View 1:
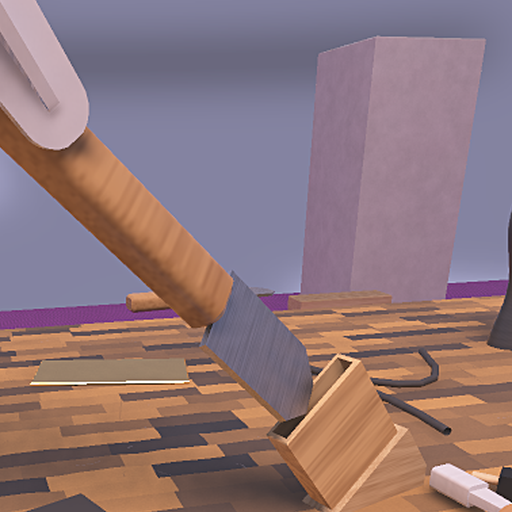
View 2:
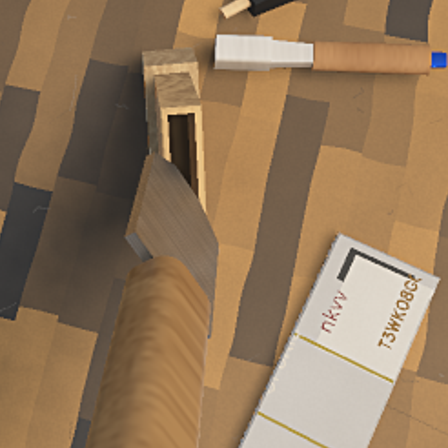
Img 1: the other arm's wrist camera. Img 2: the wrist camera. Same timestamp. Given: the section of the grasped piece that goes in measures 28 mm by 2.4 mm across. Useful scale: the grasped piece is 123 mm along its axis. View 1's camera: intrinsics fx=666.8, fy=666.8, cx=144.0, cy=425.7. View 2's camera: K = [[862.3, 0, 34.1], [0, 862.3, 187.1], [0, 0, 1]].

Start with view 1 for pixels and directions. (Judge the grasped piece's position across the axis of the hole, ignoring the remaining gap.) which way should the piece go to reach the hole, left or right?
right
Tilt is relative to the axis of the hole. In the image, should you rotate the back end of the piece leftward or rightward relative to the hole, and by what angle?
Rightward, 11°
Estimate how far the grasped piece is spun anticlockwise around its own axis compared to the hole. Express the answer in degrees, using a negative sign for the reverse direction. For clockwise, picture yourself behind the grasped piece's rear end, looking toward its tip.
29
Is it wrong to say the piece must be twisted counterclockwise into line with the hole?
Yes
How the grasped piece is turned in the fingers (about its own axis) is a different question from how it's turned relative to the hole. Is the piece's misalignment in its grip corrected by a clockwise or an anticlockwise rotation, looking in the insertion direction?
Clockwise
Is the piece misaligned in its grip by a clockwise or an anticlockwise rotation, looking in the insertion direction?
Anticlockwise
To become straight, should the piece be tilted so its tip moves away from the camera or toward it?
It should be tilted so its tip moves away from the camera.
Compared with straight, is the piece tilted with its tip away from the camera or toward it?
It's tilted with its tip toward the camera.
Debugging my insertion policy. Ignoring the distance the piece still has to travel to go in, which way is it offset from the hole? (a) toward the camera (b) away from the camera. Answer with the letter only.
a
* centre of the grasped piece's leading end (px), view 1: (308,398)
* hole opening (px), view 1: (312,397)
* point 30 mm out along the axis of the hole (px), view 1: (271,329)
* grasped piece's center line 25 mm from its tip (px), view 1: (258,349)
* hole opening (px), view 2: (184,177)
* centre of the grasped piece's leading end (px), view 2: (185,185)
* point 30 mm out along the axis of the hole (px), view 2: (195,225)
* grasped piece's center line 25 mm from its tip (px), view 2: (177,238)
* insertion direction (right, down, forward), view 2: [0.09, -0.34, 0.94]
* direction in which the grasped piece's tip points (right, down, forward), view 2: [0.23, -0.46, 0.86]
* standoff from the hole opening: 1.0 mm
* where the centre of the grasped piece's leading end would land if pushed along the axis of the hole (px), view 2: (185,183)
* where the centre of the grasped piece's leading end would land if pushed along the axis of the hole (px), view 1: (309,400)
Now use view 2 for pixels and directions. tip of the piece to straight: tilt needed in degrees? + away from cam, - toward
+6°
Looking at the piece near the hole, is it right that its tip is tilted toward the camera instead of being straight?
Yes
